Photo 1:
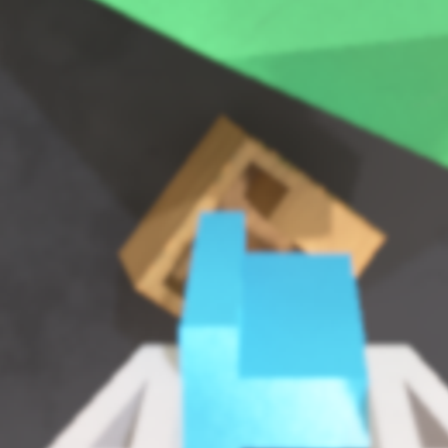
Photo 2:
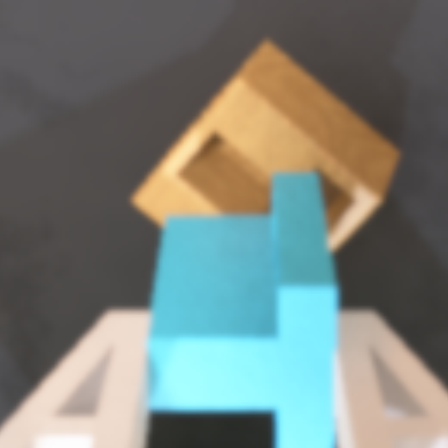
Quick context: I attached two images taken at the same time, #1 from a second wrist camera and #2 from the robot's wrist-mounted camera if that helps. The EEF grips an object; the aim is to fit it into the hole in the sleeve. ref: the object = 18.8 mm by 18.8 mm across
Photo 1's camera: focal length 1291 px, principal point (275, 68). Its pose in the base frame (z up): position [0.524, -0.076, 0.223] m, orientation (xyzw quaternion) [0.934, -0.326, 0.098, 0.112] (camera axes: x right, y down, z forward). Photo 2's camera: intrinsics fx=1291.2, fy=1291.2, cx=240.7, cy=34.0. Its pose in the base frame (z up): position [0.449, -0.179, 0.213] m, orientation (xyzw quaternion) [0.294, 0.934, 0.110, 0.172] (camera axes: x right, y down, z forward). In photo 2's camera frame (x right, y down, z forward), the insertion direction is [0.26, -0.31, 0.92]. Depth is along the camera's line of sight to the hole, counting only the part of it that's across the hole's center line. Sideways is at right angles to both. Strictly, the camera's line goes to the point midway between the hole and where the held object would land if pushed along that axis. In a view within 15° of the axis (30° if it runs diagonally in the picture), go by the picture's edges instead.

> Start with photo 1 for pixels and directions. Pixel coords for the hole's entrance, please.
(264, 262)

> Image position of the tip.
(275, 282)

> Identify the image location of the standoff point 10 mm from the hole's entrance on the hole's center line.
(284, 285)

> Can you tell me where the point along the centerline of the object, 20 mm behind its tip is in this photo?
(275, 353)

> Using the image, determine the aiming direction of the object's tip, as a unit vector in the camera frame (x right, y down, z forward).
[0.00, -0.23, 0.97]

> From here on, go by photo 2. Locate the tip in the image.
(241, 242)

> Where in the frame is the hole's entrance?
(252, 201)

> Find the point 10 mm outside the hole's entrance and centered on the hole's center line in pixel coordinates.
(232, 235)

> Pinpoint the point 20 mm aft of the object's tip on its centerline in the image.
(241, 313)

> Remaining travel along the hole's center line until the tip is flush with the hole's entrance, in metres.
0.0105 m

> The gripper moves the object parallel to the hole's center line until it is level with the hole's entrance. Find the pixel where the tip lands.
(261, 207)

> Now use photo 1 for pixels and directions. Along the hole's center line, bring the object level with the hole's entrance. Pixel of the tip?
(255, 258)

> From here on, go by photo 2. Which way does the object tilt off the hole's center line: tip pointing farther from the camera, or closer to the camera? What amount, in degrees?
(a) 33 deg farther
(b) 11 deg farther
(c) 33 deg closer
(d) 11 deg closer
b

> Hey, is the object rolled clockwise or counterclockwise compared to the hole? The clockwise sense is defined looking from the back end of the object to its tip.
Counterclockwise

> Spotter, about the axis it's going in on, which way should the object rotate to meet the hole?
Clockwise

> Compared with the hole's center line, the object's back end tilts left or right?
Right

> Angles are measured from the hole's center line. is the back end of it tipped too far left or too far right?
right

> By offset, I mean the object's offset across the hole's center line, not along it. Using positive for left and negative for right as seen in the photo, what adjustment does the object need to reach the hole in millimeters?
+1.4 mm

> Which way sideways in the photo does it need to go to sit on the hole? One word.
left

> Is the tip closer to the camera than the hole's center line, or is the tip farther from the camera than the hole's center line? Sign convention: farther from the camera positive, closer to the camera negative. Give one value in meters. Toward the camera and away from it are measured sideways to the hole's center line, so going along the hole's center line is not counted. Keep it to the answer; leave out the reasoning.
0.0001
